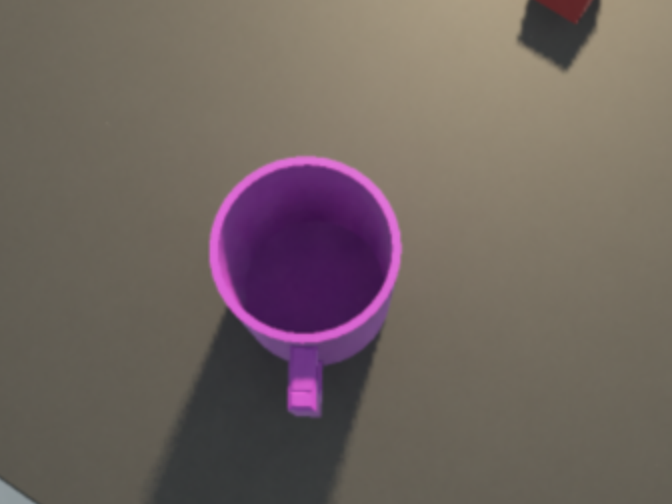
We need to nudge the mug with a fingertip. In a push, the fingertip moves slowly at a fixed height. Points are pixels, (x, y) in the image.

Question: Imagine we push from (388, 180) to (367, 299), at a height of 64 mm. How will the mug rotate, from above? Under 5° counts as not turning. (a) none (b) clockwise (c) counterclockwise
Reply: b
